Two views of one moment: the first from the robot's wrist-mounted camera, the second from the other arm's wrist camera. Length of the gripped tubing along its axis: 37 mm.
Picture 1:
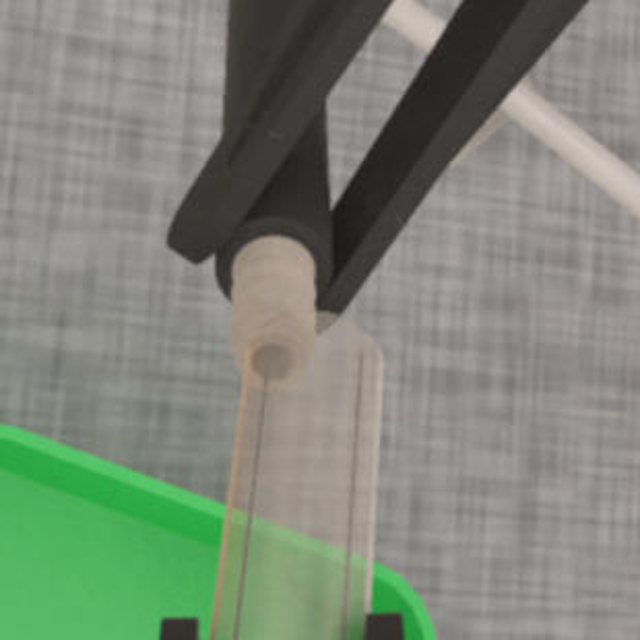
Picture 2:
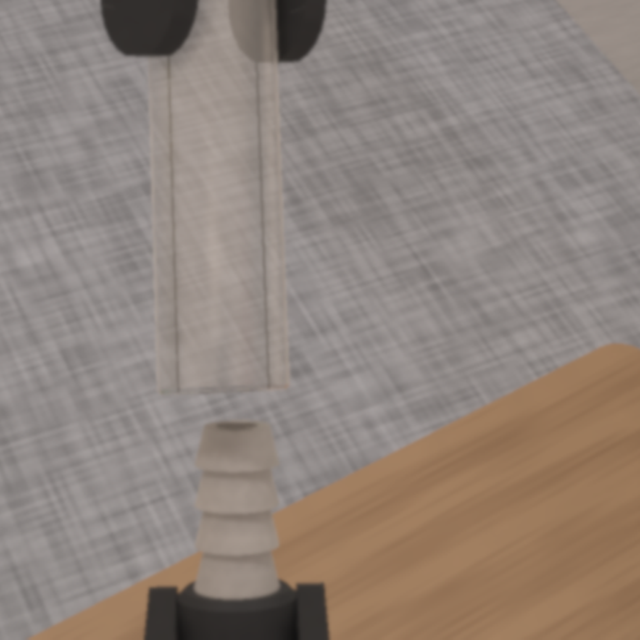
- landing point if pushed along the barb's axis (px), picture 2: [223, 433]
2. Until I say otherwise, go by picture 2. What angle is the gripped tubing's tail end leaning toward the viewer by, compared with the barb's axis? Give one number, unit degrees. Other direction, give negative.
-9.6
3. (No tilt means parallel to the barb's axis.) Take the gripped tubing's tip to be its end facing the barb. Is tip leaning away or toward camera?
toward
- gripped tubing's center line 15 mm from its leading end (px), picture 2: [217, 192]
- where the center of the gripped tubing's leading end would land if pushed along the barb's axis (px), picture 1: [314, 335]
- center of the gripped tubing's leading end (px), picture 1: [315, 359]
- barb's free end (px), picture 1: [272, 362]
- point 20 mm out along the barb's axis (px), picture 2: [237, 165]
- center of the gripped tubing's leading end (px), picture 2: [223, 391]
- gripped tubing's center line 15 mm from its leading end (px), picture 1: [300, 516]
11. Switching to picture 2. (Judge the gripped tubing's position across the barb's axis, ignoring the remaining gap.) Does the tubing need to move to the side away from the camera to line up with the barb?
Yes
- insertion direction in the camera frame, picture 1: [-0.08, -0.44, 0.90]
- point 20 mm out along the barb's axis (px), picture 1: [271, 537]
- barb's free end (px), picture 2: [237, 425]
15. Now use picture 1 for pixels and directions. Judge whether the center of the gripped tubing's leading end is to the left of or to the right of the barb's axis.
right
